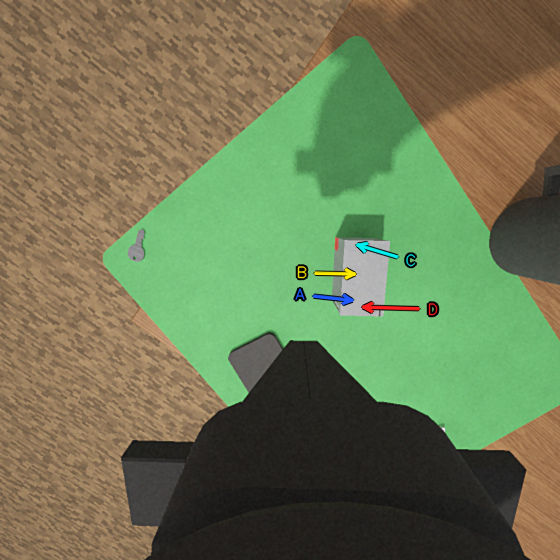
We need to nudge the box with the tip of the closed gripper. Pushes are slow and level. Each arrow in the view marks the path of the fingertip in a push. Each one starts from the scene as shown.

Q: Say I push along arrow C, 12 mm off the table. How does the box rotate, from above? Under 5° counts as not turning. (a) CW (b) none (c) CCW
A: c

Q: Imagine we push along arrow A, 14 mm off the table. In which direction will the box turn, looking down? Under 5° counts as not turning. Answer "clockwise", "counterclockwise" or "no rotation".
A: counterclockwise
